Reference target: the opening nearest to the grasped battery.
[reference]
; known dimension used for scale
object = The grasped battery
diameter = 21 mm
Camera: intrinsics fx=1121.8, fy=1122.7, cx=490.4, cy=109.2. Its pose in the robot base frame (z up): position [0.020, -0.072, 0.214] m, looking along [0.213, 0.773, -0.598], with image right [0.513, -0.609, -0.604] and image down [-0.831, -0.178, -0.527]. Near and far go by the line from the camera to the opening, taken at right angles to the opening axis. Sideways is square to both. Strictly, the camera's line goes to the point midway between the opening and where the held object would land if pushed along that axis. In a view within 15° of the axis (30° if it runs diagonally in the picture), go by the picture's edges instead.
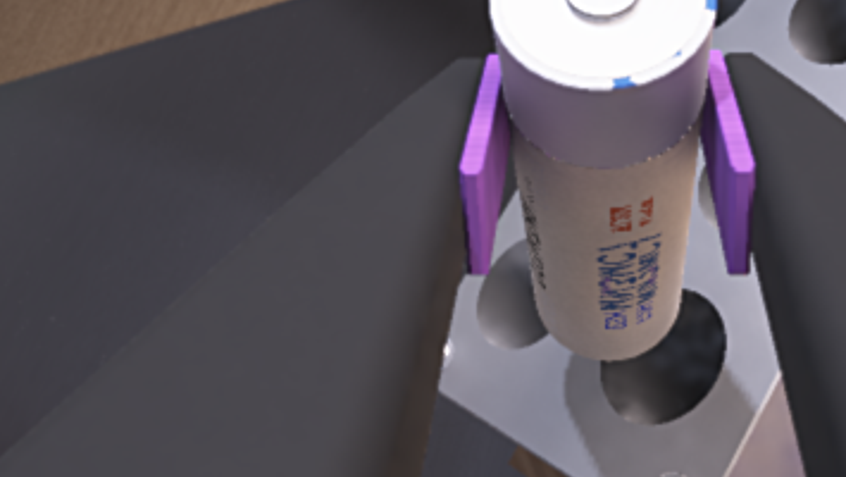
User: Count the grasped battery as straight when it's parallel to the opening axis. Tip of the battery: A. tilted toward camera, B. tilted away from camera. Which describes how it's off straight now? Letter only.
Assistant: B
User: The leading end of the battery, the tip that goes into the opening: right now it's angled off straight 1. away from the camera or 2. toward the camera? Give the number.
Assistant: 1
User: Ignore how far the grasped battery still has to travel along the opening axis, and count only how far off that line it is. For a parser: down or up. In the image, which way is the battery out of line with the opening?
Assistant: up
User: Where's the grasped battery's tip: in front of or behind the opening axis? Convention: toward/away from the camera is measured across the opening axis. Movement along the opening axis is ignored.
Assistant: behind
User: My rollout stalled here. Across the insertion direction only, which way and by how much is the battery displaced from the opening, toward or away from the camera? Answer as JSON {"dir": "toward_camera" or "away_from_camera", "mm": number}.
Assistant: {"dir": "away_from_camera", "mm": 4.4}
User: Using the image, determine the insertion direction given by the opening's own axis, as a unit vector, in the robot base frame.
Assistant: [0.00, 0.00, -1.00]
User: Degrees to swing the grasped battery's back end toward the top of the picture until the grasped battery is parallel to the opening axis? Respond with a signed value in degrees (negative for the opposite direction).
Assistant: -18
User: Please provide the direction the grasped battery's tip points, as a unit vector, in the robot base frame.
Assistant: [-0.22, 0.50, -0.84]
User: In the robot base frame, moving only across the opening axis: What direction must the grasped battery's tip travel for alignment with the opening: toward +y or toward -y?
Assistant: -y
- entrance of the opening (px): [661, 354]
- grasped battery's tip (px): [607, 292]
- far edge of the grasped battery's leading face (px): [560, 242]
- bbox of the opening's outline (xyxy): [600, 288, 726, 425]
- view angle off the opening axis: 39°
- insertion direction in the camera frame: [0.60, 0.53, 0.60]
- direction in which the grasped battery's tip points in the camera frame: [0.09, 0.53, 0.84]
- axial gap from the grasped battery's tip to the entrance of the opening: 12.7 mm
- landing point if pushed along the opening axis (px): [652, 328]
